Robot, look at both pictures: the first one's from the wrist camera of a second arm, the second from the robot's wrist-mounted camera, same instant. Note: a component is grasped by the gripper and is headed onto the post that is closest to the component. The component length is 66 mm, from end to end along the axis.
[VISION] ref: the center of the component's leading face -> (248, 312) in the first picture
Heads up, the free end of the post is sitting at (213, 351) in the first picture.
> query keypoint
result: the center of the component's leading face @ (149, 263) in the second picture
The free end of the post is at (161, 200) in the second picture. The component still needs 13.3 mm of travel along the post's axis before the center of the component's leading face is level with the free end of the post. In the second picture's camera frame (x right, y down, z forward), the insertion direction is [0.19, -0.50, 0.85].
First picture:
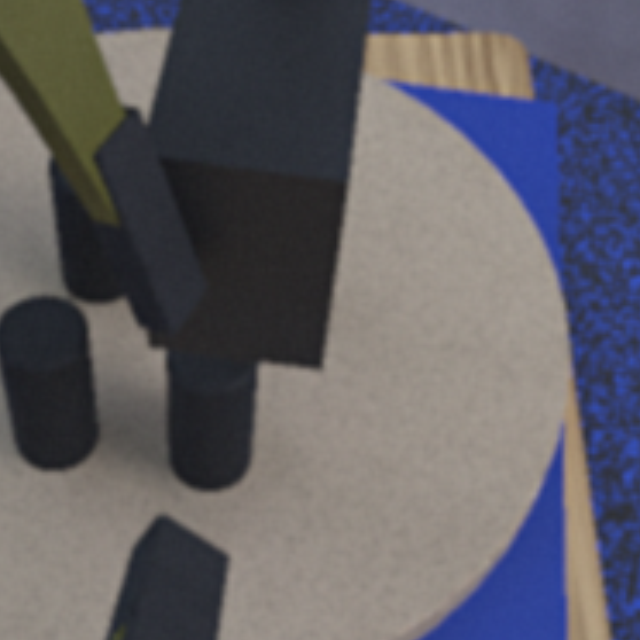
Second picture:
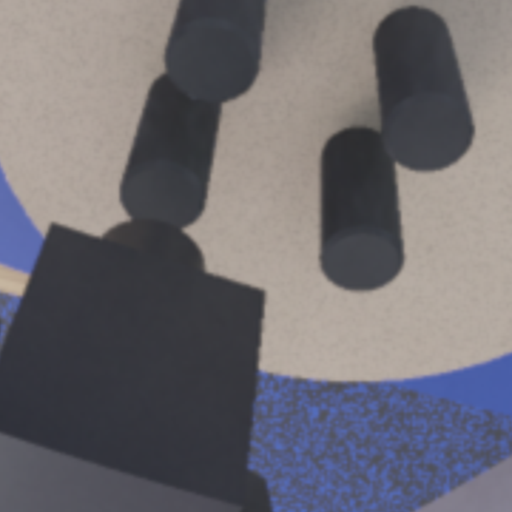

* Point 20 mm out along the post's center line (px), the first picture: (214, 293)
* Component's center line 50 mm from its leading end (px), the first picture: (259, 139)
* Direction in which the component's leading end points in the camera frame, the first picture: [-0.08, 0.63, 0.77]
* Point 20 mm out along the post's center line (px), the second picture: (147, 258)
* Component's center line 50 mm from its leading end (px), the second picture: (103, 445)
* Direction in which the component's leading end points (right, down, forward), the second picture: [0.19, -0.49, 0.85]
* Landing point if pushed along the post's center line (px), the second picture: (158, 224)
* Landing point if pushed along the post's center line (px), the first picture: (246, 350)

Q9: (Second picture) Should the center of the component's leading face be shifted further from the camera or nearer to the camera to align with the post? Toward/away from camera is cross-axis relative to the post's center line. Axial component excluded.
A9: Nearer

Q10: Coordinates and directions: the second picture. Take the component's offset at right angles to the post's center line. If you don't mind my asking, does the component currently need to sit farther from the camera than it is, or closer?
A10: closer

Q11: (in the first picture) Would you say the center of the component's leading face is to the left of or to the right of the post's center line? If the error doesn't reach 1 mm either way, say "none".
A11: Right

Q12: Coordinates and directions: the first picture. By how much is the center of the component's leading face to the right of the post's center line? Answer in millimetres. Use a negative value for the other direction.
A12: 7
